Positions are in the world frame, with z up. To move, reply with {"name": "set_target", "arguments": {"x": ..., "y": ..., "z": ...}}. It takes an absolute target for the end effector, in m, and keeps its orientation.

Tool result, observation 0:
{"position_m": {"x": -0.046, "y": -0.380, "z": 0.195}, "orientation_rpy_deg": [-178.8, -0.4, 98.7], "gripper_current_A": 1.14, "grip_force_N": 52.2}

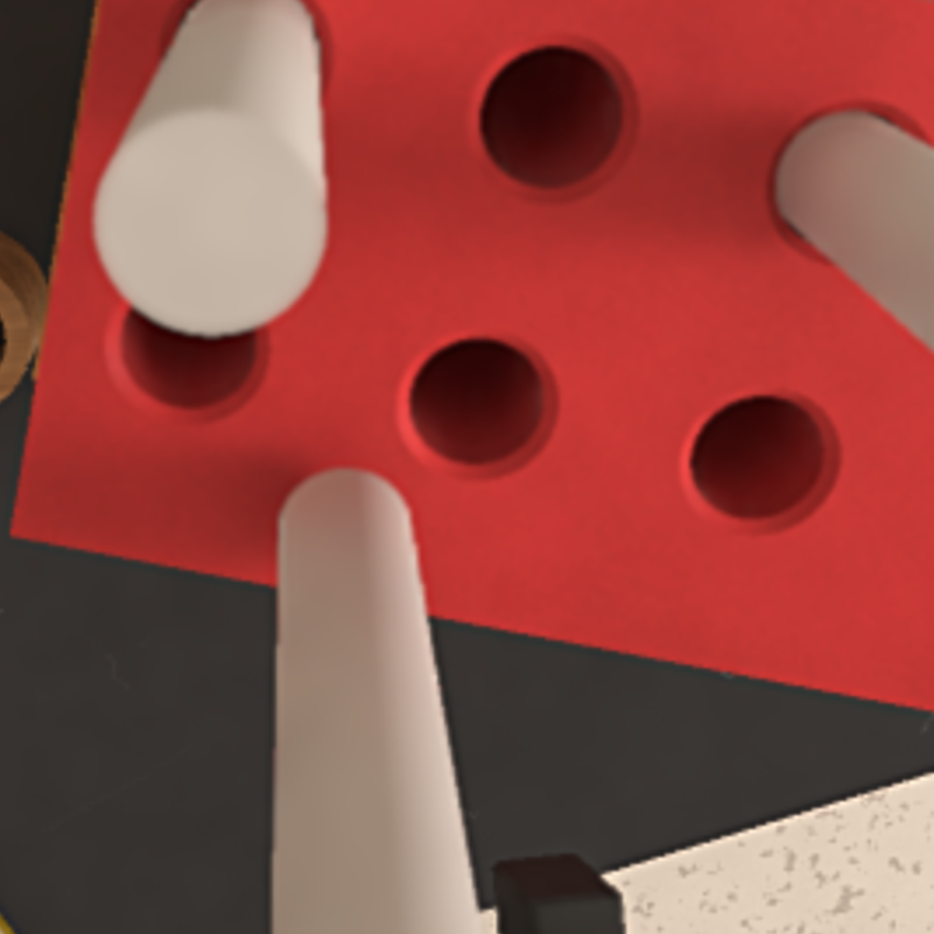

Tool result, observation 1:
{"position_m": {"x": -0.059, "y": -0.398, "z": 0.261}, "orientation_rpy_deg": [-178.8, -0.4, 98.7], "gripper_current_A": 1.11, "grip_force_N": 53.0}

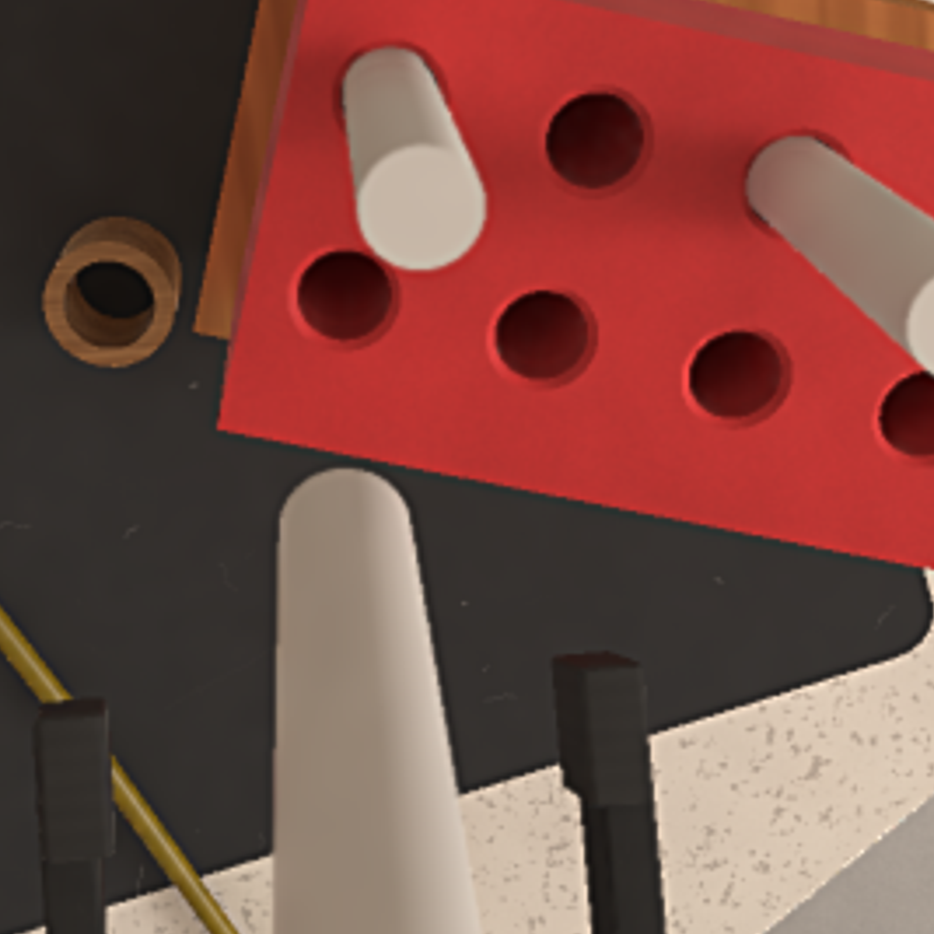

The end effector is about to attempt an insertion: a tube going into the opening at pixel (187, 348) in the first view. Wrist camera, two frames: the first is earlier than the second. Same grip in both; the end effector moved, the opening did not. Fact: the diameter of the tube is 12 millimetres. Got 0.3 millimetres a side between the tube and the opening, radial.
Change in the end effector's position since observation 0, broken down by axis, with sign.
{"x": -0.013, "y": -0.018, "z": 0.066}
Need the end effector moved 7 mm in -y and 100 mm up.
{"name": "set_target", "arguments": {"x": -0.059, "y": -0.405, "z": 0.361}}
